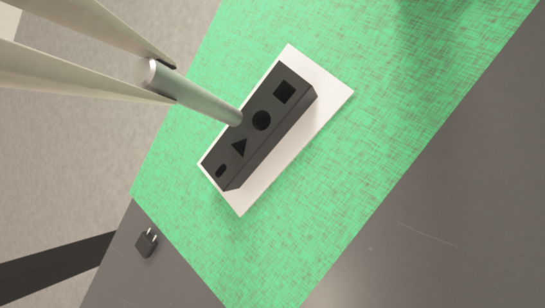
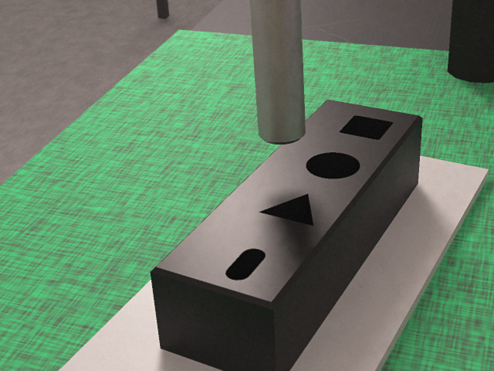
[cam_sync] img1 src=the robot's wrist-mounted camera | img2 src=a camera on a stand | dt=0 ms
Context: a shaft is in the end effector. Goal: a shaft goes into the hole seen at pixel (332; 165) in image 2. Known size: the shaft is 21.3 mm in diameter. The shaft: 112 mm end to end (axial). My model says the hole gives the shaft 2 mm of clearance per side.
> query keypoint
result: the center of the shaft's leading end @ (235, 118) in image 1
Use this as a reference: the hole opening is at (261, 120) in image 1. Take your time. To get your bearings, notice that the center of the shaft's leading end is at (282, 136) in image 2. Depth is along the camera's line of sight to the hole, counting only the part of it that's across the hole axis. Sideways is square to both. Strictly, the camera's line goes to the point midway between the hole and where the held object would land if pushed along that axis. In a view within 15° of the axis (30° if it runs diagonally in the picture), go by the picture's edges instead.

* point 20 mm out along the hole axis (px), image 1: (253, 116)

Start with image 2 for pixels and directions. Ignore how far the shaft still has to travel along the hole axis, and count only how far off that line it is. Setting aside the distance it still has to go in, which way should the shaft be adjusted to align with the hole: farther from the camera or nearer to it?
Farther

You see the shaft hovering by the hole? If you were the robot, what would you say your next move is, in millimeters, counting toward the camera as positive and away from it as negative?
-6.9 mm

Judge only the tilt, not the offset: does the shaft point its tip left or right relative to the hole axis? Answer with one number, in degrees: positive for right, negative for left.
+1.3

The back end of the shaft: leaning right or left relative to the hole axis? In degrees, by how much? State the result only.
1.3° left
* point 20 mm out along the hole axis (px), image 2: (333, 127)
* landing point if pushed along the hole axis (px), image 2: (283, 173)
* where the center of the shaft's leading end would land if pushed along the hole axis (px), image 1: (243, 121)

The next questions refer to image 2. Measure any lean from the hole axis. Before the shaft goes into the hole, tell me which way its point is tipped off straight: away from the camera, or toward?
Toward

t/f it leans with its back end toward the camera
false
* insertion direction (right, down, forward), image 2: [0.05, 0.86, 0.51]
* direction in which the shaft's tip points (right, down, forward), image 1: [0.38, 0.11, 0.92]
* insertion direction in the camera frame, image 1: [0.38, 0.04, 0.93]

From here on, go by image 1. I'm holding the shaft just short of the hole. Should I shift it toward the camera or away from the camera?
I should shift it toward the camera.
